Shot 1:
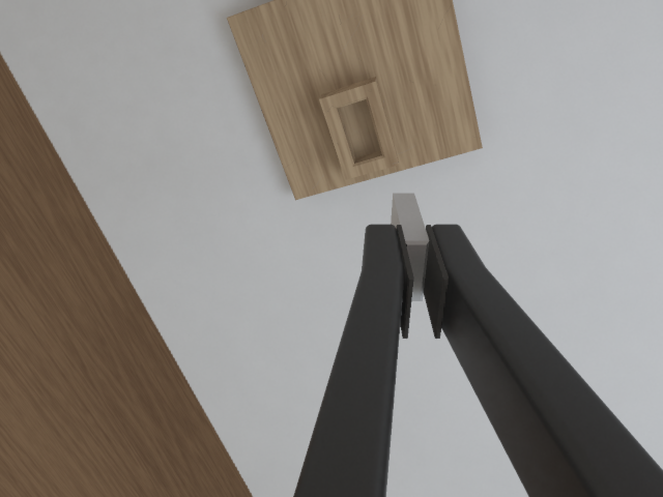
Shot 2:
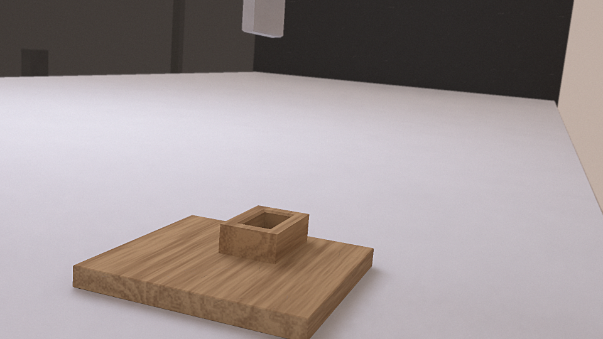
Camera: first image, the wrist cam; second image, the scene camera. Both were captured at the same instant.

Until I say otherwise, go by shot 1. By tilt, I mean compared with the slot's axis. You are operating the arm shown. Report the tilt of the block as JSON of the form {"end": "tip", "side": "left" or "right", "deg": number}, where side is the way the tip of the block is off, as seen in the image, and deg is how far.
{"end": "tip", "side": "left", "deg": 5}
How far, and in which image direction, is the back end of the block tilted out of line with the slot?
5° to the right
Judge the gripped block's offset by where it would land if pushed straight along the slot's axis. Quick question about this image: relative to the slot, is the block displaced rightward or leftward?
It's displaced rightward.
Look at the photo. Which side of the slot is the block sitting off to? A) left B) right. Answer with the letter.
B
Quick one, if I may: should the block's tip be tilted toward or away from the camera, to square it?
Away
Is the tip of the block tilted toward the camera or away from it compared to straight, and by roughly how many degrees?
Toward the camera, 4°
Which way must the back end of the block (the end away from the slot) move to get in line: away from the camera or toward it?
Toward it
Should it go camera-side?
Yes.
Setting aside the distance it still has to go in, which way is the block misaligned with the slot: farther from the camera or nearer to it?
Farther
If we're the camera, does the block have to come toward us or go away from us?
toward us
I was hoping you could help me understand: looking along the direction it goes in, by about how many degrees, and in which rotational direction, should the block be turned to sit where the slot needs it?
18° counterclockwise
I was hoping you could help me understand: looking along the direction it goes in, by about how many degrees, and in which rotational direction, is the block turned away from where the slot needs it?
18° clockwise
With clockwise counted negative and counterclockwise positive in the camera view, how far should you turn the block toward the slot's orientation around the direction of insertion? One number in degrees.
+18°
